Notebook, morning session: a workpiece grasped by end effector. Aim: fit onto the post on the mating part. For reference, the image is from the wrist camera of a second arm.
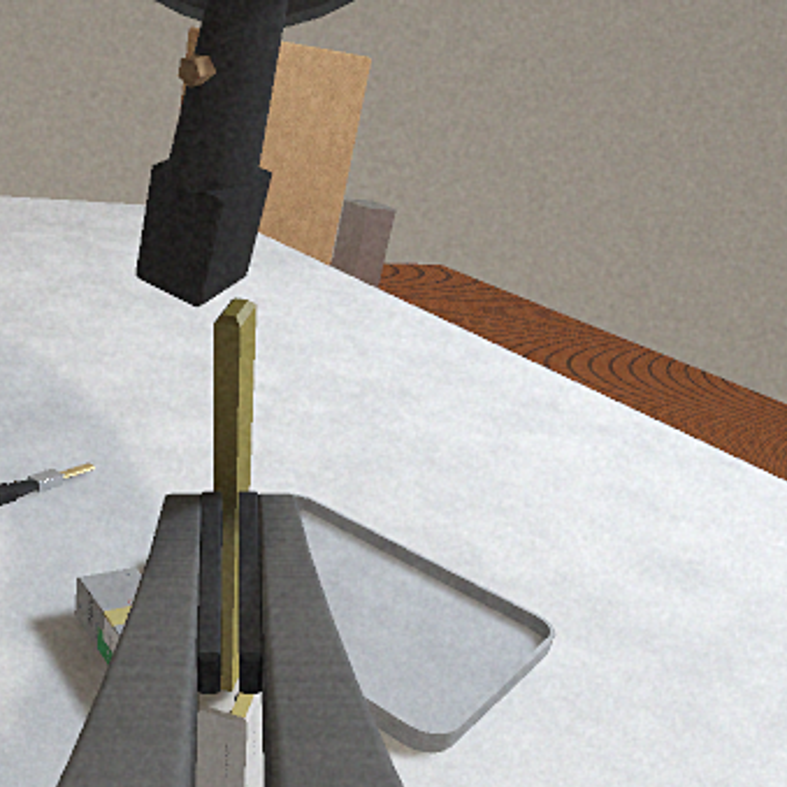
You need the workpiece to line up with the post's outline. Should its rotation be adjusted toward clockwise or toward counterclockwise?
It should be adjusted toward counterclockwise.

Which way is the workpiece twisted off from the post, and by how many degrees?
Clockwise, 10°

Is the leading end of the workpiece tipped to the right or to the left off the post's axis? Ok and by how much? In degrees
Left, 12 deg

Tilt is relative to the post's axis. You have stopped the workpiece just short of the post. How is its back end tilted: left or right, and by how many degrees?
Right, 12°

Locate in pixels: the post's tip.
(235, 306)

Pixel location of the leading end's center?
(192, 277)

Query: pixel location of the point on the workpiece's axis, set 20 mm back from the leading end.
(235, 67)

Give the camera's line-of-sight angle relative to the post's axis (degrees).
63 deg

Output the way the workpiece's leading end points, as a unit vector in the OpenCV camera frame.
[-0.22, 0.71, 0.67]

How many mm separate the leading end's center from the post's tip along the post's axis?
3 mm

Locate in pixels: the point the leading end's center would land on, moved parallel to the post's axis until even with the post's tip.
(192, 308)

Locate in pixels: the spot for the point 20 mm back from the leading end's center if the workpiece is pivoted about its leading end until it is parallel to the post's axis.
(188, 60)
